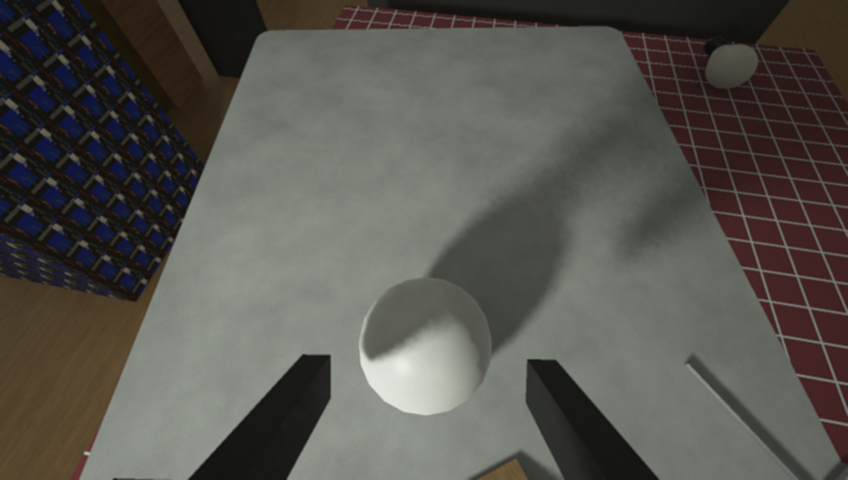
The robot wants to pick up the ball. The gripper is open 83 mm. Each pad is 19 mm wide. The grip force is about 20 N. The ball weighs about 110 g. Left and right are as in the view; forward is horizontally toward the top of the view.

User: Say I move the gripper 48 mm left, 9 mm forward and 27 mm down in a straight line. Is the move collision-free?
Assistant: No.
